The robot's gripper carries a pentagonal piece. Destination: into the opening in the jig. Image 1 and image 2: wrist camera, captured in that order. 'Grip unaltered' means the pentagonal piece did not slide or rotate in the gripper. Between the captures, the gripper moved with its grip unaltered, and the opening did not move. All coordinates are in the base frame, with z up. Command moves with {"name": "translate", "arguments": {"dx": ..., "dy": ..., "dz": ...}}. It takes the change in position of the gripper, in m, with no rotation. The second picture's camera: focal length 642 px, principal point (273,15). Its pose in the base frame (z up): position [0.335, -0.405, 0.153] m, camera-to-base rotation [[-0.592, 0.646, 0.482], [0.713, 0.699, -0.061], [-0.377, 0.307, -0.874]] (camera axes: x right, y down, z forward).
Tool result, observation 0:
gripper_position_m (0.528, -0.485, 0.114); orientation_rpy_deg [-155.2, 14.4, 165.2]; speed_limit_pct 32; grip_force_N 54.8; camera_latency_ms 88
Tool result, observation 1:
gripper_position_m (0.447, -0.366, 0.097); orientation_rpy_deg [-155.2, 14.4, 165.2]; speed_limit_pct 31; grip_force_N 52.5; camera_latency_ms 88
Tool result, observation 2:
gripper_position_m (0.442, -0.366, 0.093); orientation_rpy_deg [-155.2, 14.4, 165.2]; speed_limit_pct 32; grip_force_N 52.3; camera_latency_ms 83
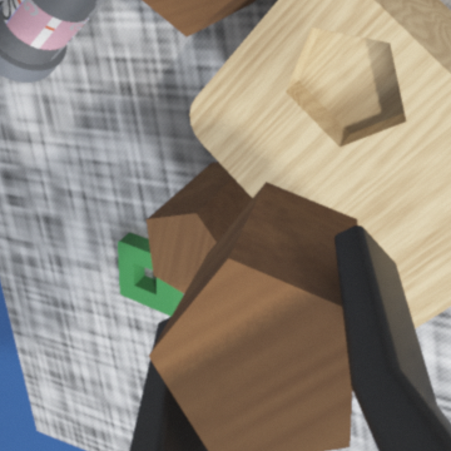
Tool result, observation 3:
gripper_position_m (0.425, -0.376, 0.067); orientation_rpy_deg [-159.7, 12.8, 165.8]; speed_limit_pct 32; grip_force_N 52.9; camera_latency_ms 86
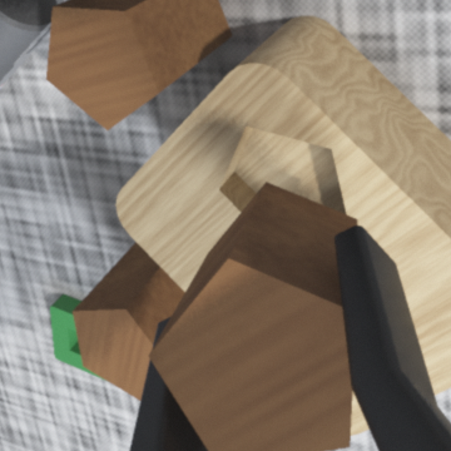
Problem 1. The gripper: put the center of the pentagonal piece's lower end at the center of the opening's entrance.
{"name": "translate", "arguments": {"dx": 0.000, "dy": -0.010, "dz": -0.016}}
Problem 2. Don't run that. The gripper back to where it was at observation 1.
{"name": "translate", "arguments": {"dx": 0.022, "dy": 0.010, "dz": 0.030}}
